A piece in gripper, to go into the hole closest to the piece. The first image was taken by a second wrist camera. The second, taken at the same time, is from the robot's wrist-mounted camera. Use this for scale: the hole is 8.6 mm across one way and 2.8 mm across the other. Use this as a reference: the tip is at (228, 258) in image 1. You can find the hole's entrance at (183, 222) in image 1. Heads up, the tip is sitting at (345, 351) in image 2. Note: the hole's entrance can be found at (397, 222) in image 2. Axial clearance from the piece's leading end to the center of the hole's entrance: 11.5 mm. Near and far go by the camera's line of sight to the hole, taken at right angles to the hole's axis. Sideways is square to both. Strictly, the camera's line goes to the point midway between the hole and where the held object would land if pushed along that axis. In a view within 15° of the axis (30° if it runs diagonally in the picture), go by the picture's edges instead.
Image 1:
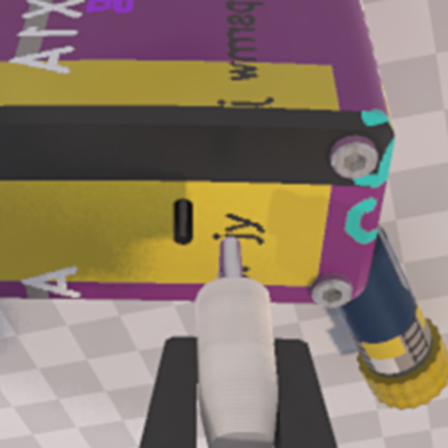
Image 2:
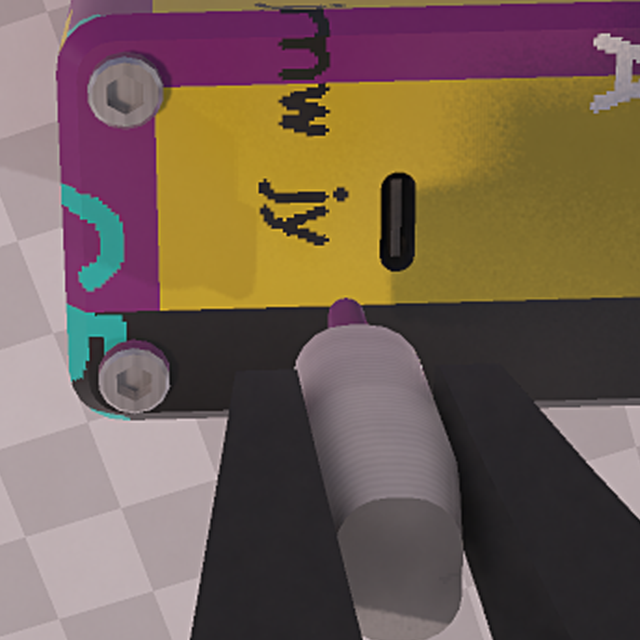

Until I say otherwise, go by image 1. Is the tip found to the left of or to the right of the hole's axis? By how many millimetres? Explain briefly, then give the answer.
Tip at (228, 258), hole at (183, 222)
Gap along the axis ≈ 11.5 mm
Pushed straight in, it lands at (227, 196)
Its miss has a component of 44.6 px to the right
Scale that way ≈ 7.54 px/mm
Offset = 44.6 / 7.54 = 5.9 mm
Answer: 5.9 mm right
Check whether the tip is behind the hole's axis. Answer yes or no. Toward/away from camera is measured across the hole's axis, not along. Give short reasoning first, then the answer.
Image 1: tip at (228, 258), hole at (183, 222)
Image 2: tip at (345, 351), hole at (397, 222)
Let g be the gap along the axis, d the offset away from image 1's camera, and s the offset to the right in image 1
s ≈ 5.9 mm
In image 1 it looks 4.2 mm out along the axis: 0.68 g + 0.74 d - 0.02 s = 4.2
In image 2 it looks 6.9 mm out along the axis: 0.44 g - 0.83 d - 0.34 s = 6.9
Solving: g = 11.4 mm, d = -4.7 mm
Answer: No
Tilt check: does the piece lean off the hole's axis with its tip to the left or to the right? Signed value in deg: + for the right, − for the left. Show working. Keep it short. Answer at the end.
Tip at (228, 258)
20 mm back along its center line: (238, 397)
If it were straight, that would be at (231, 388)
The difference has a component of 7.5 px to the right
At about 9.12 px/mm, that's 7.5 / 9.12 = 0.8 mm
Its back end leans asin(0.8 / 20) = 2° that way, so its tip points to the left
Answer: -2
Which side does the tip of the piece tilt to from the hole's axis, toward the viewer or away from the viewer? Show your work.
Tip at (228, 258)
20 mm back along its center line: (238, 397)
If it were straight, that would be at (231, 388)
The difference has a component of 9.7 px away from the viewer
At about 5.53 px/mm, that's 9.7 / 5.53 = 1.8 mm
Its back end leans asin(1.8 / 20) = 5° that way, so its tip points toward the viewer
Answer: Toward
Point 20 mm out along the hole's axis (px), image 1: (179, 335)
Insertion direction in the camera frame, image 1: [0.02, -0.77, 0.64]
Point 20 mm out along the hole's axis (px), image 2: (454, 348)
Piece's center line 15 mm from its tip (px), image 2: (371, 456)
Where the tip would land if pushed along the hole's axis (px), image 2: (325, 278)
